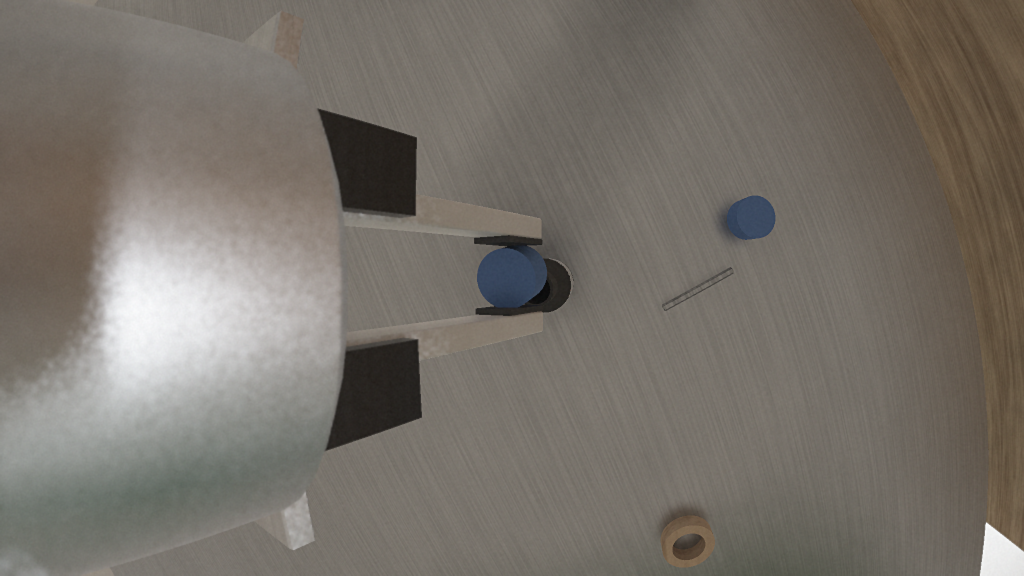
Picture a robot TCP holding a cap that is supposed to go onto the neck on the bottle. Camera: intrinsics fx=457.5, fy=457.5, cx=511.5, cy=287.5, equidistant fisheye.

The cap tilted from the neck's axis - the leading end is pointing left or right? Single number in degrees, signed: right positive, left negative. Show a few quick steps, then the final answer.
Leading end at [519, 272]
10 mm back along its center line: [511, 276]
If it were straight, that would be at [514, 273]
The difference has a component of 3.5 px left
At about 3.1 px/mm, that's 3.5 / 3.1 = 1.1 mm
Its rear end leans asin(1.1 / 10) = 6° that way, so its leading end points right
Answer: +6
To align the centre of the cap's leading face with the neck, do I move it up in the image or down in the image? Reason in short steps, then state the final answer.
Leading end at [519, 272], neck at [535, 289]
Gap along the axis ≈ 8.2 mm
Pushed straight on, it lands at [523, 271]
Its miss has a component of 17.8 px up in the image
Scale that way ≈ 2.81 px/mm
Offset = 17.8 / 2.81 = 6.3 mm
Answer: Down
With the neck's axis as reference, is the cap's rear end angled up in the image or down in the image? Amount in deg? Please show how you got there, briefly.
Leading end at [519, 272]
10 mm back along its center line: [511, 276]
If it were straight, that would be at [514, 273]
The difference has a component of 3.3 px down in the image
At about 3.15 px/mm, that's 3.3 / 3.15 = 1.0 mm
Its rear end leans asin(1.0 / 10) = 6° that way, so its leading end points up in the image
Answer: Down, 6°
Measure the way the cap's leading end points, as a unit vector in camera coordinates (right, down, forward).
[0.29, -0.16, 0.94]
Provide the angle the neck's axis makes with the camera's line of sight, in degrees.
8°
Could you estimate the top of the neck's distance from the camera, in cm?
16.3 cm
